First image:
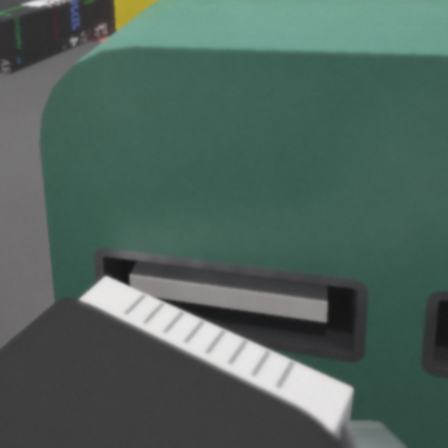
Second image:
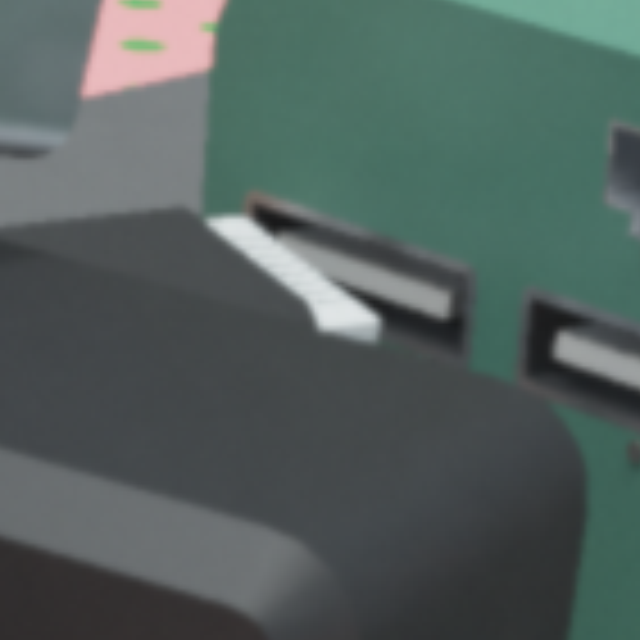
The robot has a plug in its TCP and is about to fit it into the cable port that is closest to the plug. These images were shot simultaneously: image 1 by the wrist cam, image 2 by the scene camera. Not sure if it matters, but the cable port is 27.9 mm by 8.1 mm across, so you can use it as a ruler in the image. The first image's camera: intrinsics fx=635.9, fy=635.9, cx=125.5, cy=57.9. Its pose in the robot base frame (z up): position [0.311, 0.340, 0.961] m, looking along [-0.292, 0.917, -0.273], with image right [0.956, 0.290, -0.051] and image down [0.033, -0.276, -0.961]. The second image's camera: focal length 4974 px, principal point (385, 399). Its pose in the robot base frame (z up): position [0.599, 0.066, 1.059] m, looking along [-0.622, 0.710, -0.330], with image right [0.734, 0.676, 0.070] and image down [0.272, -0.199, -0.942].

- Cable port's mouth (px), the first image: (223, 302)
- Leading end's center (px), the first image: (214, 354)
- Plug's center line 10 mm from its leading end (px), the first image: (162, 423)
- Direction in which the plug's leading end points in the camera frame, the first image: [0.58, -0.27, 0.77]
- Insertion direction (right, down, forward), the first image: [0.29, -0.28, 0.92]
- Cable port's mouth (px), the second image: (355, 278)
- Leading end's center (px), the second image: (307, 305)
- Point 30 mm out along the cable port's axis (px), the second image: (129, 338)
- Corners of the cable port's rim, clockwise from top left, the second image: (252, 200), (469, 275), (462, 358), (247, 280)
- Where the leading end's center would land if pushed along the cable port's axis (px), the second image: (355, 292)
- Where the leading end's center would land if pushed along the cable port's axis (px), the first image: (223, 313)
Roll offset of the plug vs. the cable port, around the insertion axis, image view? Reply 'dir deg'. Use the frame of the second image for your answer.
cw 3.1
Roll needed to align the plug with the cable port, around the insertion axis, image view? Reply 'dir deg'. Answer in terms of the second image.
ccw 3.1
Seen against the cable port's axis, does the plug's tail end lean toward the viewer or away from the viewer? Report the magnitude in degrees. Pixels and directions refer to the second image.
17.1 degrees away
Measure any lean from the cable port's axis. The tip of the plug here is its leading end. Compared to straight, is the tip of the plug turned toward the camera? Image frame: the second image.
Yes
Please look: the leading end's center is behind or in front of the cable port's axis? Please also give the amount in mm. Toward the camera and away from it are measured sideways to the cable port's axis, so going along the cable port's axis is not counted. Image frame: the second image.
0.6 mm behind
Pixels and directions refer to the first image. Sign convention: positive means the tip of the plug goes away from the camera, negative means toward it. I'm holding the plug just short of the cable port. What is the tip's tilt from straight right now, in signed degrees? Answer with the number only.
-4.7
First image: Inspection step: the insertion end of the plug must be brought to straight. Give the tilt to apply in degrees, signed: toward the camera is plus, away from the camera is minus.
-4.7°
